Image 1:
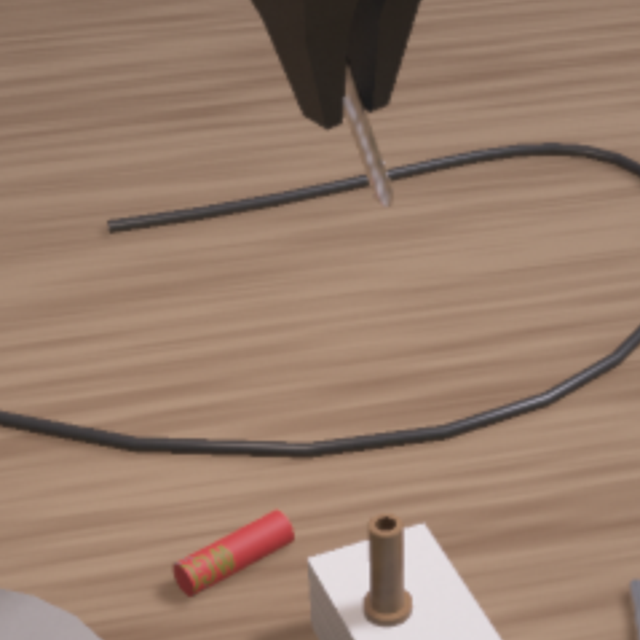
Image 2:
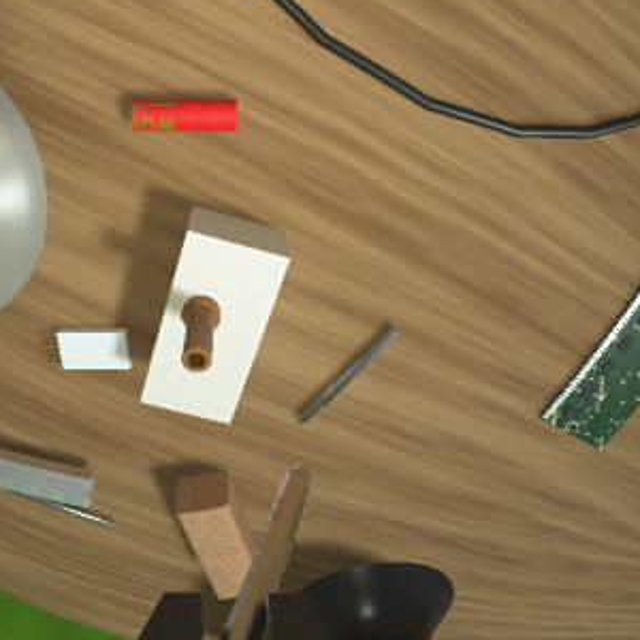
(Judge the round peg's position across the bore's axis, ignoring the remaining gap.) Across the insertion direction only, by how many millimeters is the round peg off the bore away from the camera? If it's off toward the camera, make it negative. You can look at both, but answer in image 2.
-23.6 mm
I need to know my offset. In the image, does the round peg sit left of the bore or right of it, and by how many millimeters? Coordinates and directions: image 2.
Right of it, 21.7 mm
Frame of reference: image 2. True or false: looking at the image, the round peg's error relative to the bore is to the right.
True
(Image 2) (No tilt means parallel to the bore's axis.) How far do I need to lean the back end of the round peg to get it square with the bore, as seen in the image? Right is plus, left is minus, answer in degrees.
18°
